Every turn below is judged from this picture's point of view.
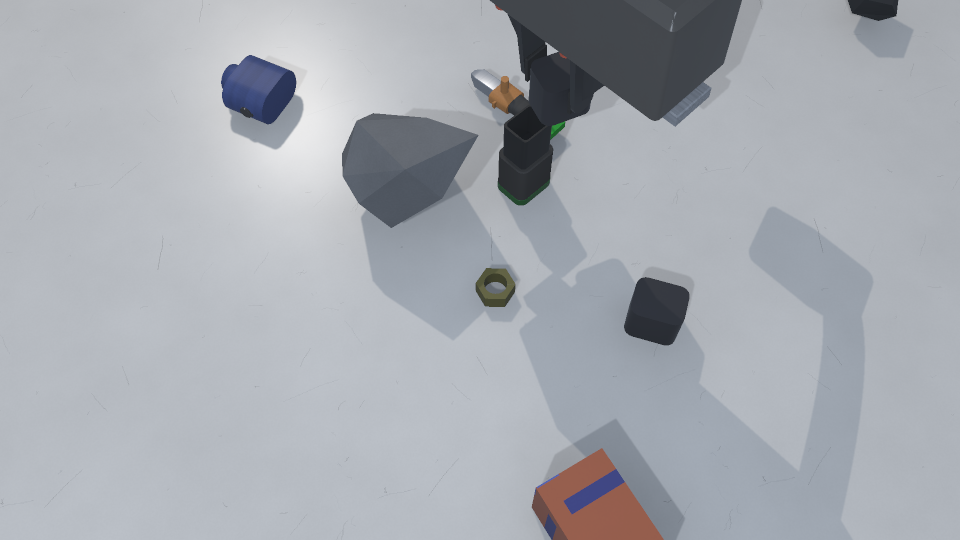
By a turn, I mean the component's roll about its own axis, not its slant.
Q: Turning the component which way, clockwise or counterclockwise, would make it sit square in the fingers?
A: Counterclockwise
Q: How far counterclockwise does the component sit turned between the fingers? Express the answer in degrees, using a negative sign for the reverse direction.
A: -19.7
